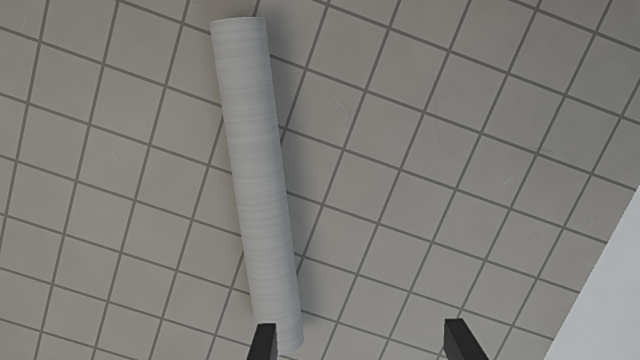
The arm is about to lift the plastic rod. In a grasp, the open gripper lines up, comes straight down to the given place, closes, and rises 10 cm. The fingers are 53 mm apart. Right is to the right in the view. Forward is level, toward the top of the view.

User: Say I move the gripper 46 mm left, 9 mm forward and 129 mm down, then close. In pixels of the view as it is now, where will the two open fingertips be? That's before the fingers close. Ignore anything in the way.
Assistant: (219, 197) and (308, 194)

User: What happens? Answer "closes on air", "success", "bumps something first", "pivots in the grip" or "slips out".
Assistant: success

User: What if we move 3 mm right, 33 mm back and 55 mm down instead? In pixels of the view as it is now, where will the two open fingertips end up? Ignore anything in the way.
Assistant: (296, 332) and (413, 329)

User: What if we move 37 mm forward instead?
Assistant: (274, 227) and (452, 222)
